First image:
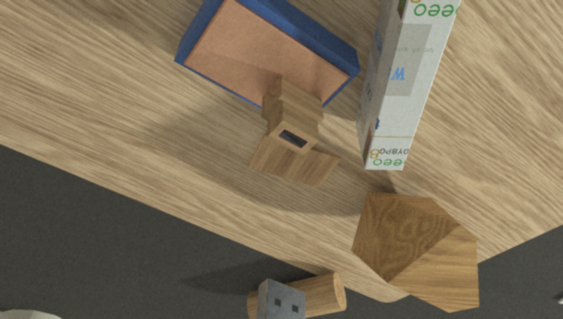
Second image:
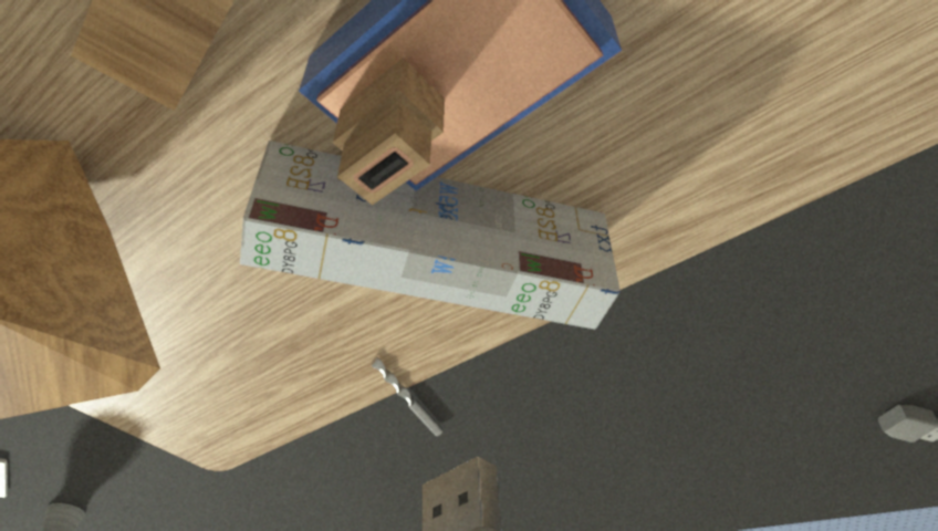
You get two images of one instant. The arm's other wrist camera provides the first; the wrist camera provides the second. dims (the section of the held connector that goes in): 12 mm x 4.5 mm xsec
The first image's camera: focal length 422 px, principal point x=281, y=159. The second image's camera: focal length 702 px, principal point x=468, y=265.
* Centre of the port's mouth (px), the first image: x=293, y=138
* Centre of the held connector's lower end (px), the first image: x=282, y=288
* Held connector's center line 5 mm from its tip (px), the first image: x=281, y=306
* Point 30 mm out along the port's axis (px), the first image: x=294, y=194
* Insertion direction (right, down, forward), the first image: [0.00, -0.72, 0.69]
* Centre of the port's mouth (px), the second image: x=383, y=170
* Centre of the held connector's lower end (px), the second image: x=458, y=475
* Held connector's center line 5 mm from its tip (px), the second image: x=460, y=505
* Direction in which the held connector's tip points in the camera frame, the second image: [-0.05, -0.70, 0.71]
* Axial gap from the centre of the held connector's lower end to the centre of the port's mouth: 0.0762 m
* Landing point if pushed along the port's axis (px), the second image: x=462, y=169
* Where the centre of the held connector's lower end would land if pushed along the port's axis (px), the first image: x=282, y=105
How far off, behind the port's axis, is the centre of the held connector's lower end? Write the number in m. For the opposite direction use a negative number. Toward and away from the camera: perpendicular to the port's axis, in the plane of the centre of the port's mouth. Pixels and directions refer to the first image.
-0.0178
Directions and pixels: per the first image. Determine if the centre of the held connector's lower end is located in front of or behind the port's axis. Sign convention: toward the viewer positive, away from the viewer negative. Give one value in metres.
0.0178
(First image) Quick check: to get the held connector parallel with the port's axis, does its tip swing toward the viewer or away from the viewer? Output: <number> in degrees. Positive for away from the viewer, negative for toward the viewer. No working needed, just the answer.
-2
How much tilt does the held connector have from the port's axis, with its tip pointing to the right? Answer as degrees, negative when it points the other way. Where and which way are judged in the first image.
2
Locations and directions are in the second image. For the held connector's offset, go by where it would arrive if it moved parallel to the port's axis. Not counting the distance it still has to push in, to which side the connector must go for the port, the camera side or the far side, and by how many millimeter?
To the far side, 2.2 mm.
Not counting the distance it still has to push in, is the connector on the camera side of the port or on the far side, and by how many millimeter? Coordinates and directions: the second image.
On the camera side, 2.2 mm.
